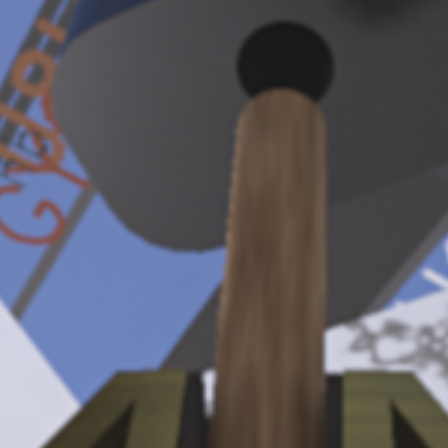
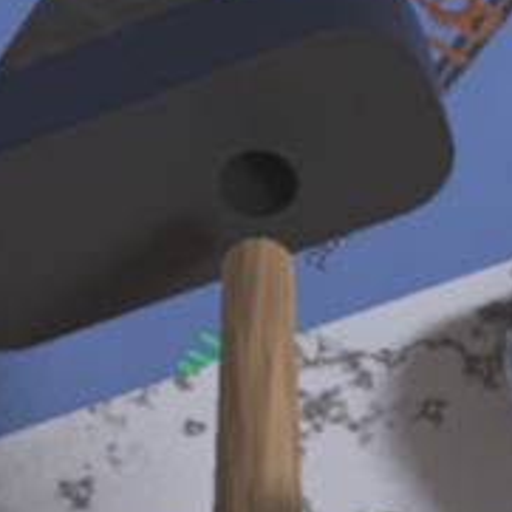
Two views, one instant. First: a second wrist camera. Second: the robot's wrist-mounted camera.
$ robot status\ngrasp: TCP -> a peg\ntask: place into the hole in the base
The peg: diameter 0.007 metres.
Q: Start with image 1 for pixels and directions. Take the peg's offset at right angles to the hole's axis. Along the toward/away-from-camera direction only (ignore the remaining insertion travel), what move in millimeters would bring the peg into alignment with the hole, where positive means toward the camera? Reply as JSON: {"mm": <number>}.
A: {"mm": -0.7}

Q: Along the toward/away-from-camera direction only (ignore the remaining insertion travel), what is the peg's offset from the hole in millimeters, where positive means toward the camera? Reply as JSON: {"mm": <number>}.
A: {"mm": 0.7}

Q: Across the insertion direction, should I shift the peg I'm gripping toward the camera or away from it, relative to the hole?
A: I should shift it away from the camera.
